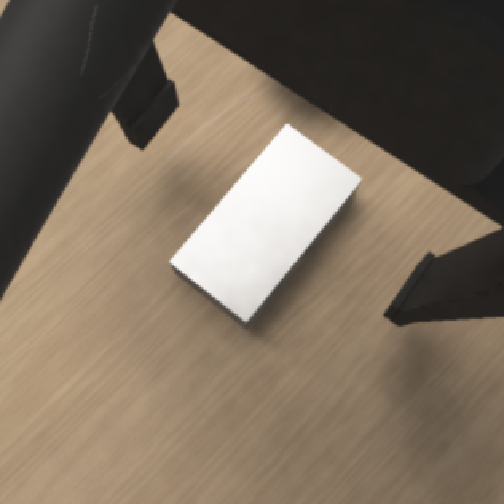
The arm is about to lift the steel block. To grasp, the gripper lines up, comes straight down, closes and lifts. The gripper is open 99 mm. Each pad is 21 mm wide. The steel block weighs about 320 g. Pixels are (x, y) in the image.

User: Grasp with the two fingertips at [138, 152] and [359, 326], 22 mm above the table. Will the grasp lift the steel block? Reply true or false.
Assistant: false
